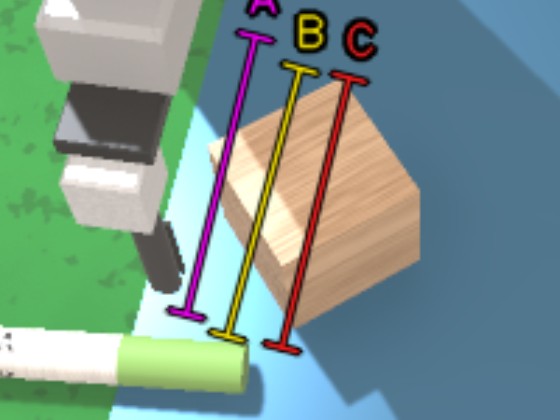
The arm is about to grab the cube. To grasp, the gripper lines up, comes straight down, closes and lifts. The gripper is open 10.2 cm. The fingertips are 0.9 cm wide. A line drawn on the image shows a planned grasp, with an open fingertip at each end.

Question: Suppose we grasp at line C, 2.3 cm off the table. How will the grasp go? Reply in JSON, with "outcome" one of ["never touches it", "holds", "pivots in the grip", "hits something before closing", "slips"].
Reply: {"outcome": "holds"}
